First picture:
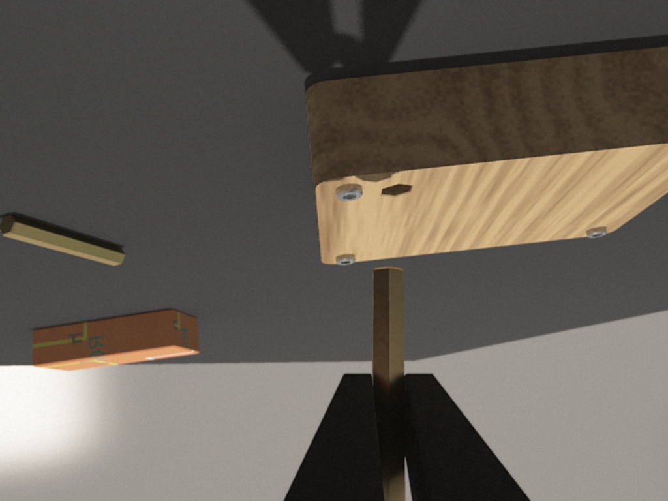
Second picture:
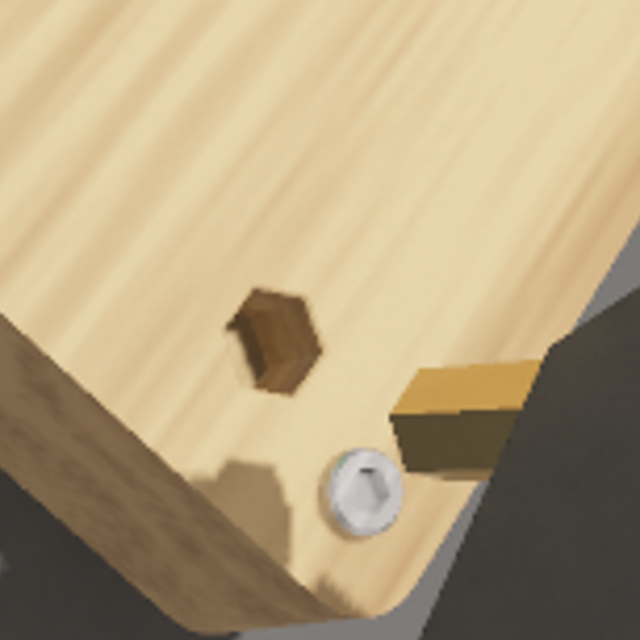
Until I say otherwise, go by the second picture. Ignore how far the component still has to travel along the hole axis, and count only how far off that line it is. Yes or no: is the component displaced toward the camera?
Yes

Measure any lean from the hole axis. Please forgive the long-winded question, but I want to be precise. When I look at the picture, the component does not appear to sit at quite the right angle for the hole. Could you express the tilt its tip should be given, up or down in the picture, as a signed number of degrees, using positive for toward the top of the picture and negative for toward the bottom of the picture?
-6°

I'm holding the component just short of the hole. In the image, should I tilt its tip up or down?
Down

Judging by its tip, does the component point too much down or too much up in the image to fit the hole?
up

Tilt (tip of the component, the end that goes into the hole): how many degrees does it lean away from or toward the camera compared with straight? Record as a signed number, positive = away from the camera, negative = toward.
-5°

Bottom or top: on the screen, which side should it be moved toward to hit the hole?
top
